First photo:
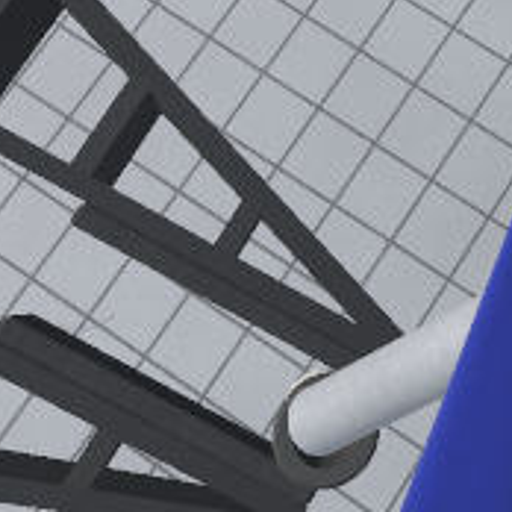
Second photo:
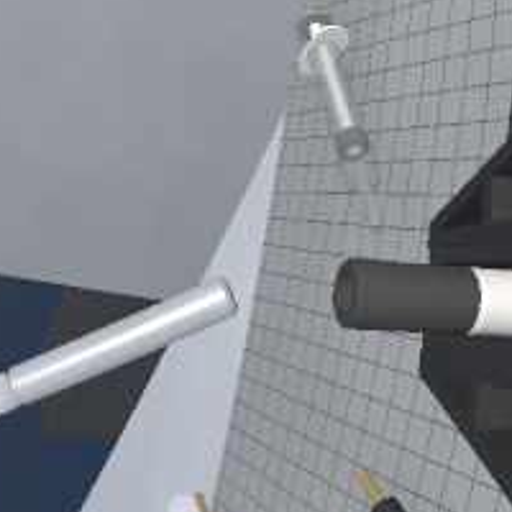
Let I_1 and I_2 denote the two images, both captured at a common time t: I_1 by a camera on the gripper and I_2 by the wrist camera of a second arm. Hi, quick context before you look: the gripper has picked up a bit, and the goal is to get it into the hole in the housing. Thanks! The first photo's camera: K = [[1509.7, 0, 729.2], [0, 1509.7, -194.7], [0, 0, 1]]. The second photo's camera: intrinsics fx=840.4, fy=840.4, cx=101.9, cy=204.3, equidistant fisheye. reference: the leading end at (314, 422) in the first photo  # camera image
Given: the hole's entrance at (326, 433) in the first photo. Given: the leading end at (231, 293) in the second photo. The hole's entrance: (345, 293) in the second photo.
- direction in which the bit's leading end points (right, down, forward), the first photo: [-0.68, 0.49, 0.55]
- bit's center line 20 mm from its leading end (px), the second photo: (86, 357)
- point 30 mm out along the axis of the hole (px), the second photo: (113, 276)
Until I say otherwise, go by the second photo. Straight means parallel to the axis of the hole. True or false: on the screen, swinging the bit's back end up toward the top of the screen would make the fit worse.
False
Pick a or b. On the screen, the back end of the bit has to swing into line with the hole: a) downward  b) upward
b
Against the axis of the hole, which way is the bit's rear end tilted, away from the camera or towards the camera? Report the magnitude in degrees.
20° away
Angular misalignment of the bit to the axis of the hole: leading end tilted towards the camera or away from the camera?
towards
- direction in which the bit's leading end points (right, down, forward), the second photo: [0.89, -0.42, -0.19]
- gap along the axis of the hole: 16 mm
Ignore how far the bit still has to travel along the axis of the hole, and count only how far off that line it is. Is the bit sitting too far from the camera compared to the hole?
No
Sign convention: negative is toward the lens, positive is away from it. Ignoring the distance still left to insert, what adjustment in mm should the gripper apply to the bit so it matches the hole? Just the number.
2
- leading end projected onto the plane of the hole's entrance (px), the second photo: (349, 301)
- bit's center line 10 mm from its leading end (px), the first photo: (384, 386)
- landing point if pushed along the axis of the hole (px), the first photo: (315, 412)
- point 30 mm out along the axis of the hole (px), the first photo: (327, 460)
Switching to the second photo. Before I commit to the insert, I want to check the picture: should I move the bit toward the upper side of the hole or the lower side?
Move it toward the upper side in the picture.
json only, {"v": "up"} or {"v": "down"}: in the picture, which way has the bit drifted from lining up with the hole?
{"v": "down"}
